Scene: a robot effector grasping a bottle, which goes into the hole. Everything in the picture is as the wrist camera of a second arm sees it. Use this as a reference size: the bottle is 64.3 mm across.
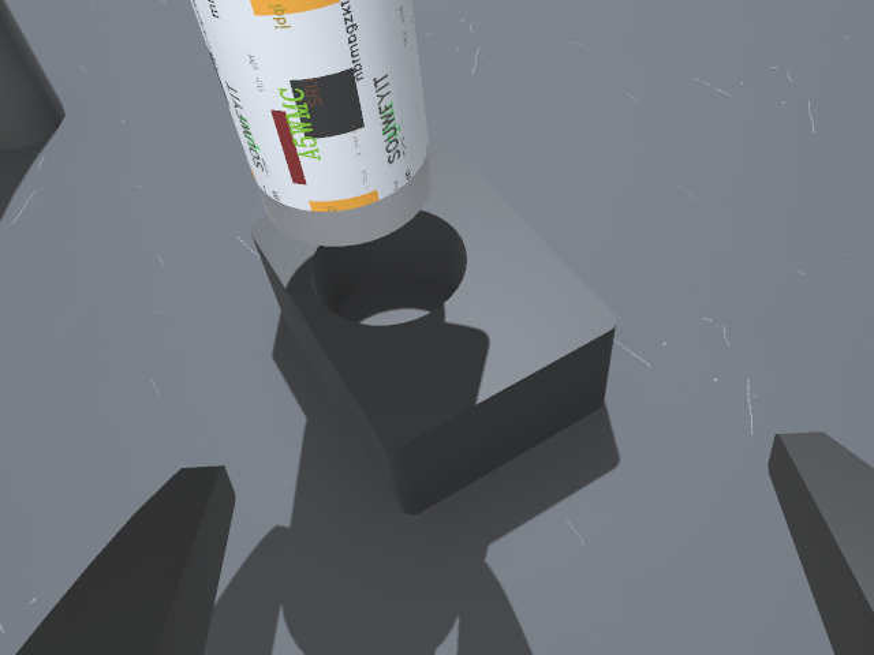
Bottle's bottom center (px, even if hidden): [348, 187]
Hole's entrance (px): [388, 262]
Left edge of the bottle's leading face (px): [270, 204]
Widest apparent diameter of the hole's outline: 158 px
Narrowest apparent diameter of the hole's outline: 116 px
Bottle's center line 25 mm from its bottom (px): [336, 135]
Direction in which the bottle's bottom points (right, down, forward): [0.09, 0.60, 0.79]
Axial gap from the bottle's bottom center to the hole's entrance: 0.0390 m
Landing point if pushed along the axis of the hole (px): [365, 257]

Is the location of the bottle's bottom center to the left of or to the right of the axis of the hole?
Left

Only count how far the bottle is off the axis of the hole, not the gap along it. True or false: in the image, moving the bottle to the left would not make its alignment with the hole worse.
False

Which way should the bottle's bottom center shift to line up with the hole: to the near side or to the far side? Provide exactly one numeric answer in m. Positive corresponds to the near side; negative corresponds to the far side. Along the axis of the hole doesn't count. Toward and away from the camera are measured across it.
+0.0058

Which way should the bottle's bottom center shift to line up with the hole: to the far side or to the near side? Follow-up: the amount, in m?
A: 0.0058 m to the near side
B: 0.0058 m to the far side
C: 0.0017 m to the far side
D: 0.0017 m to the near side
A
